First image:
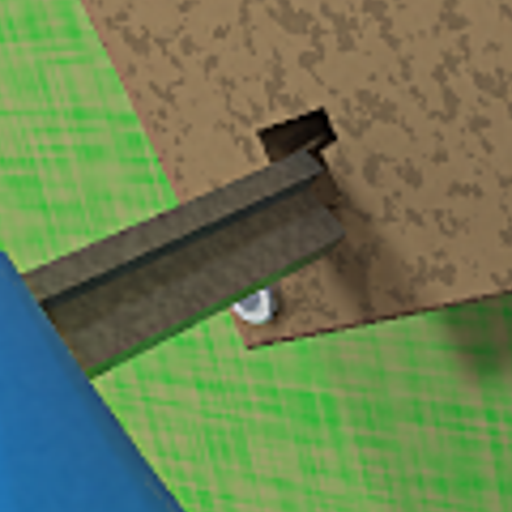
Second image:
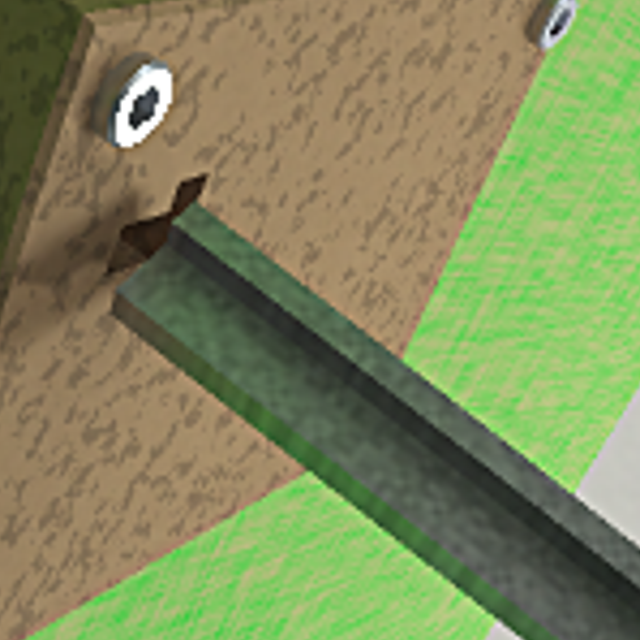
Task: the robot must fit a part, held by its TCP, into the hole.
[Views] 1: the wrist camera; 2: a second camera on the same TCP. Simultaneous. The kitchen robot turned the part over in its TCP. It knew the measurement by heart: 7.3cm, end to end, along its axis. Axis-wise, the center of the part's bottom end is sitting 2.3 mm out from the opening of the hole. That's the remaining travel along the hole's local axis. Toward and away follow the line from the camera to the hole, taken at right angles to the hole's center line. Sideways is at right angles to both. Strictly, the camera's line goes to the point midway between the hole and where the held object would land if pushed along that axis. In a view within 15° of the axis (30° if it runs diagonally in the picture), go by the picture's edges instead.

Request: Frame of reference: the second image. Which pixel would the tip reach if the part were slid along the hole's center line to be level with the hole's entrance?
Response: (122, 249)
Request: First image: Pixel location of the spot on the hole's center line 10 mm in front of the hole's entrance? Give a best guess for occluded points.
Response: (236, 213)
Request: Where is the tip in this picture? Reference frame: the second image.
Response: (149, 267)
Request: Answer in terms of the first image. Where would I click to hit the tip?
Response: (310, 210)
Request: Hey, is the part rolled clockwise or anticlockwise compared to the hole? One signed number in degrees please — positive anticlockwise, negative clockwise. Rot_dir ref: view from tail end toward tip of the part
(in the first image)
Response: 26
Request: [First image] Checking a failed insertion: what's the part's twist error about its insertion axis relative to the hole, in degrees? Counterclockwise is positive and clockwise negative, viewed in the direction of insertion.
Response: 26°
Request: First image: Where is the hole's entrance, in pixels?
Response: (309, 164)
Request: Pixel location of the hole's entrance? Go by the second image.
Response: (152, 238)
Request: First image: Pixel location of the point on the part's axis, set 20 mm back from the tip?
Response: (167, 280)
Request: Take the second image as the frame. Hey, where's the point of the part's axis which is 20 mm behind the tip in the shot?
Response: (398, 462)
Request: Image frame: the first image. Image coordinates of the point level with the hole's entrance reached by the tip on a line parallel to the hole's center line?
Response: (326, 199)
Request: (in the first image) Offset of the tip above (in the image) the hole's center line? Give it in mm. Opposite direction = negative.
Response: -3.1
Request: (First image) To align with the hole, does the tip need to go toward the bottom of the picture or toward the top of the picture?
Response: up
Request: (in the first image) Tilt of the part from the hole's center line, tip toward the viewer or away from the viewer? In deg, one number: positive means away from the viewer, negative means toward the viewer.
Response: 9
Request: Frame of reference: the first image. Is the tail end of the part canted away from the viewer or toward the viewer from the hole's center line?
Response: toward
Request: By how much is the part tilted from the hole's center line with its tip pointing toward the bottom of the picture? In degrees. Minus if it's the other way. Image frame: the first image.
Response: 5
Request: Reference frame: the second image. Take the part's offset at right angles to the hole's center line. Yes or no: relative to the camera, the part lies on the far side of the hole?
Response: No
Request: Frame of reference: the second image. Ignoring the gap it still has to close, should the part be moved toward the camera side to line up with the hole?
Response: No
